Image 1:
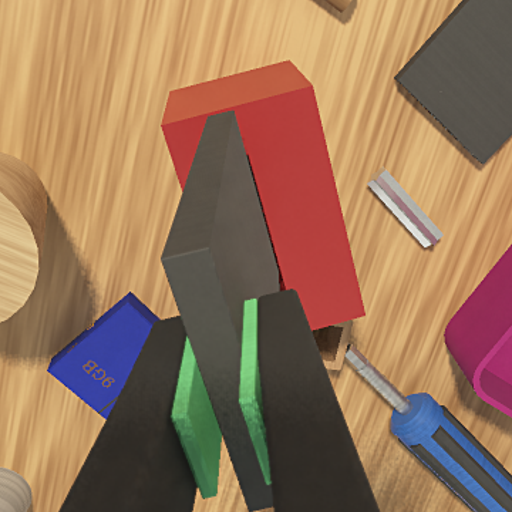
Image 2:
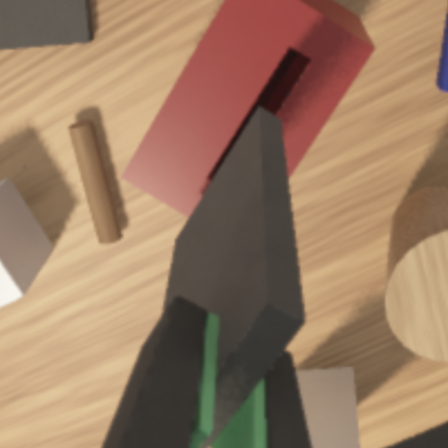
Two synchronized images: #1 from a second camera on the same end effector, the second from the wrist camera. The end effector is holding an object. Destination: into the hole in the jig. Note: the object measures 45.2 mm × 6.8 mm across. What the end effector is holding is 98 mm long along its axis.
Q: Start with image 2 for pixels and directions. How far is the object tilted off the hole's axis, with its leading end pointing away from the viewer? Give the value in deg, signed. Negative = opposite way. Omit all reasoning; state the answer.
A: -1

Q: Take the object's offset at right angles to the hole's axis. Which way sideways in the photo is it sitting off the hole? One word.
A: left

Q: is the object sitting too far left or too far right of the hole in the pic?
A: too far left

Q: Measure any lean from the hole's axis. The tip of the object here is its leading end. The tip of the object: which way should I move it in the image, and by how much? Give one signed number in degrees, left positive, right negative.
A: -4°

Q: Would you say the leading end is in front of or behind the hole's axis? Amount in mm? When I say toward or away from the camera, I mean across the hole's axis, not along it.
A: 14.5 mm behind

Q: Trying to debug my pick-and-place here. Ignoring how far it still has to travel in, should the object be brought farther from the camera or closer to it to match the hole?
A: Closer
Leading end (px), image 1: [244, 197]
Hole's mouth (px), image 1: [257, 233]
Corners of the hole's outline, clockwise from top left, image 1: [223, 161], [248, 155], [288, 299], [265, 306]
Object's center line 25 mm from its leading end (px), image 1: [242, 228]
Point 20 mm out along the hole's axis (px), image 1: [262, 258]
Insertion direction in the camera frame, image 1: [-0.15, -0.41, 0.90]
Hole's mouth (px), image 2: [257, 120]
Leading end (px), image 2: [226, 180]
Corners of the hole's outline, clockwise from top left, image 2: [289, 46], [311, 60], [227, 190], [206, 178]
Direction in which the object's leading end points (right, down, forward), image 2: [0.00, -0.39, 0.92]
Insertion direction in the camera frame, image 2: [0.06, -0.35, 0.93]
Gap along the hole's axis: 13.5 mm
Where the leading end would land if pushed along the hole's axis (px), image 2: [230, 164]
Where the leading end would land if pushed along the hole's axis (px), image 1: [242, 183]

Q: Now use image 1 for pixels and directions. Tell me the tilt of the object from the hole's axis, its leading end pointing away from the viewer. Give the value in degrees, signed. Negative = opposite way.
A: 0
